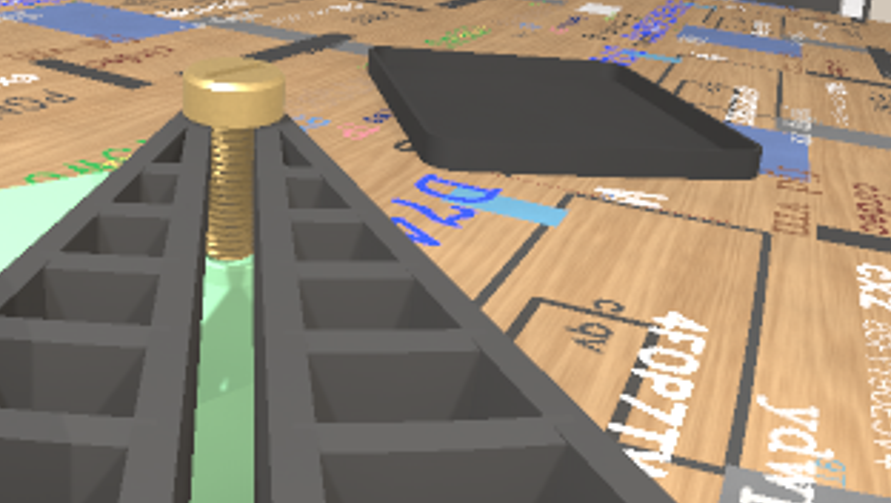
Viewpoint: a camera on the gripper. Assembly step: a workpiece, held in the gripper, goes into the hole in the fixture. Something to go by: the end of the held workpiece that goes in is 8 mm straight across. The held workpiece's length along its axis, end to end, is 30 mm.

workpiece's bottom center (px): (229, 250)
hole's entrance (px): (229, 254)
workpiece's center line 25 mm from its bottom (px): (233, 99)
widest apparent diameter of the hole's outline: 51 px
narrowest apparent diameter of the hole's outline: 20 px
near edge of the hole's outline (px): (229, 265)
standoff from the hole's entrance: 7.5 mm
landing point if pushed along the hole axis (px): (225, 292)
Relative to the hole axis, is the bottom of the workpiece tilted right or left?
right
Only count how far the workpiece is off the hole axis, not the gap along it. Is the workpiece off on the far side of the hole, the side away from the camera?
No
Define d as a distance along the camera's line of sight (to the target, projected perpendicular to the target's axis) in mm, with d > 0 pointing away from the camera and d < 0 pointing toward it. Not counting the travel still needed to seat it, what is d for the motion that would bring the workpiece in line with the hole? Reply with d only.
15.5
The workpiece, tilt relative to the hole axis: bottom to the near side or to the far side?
far side
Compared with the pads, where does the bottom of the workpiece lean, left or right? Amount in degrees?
left, 0.1°
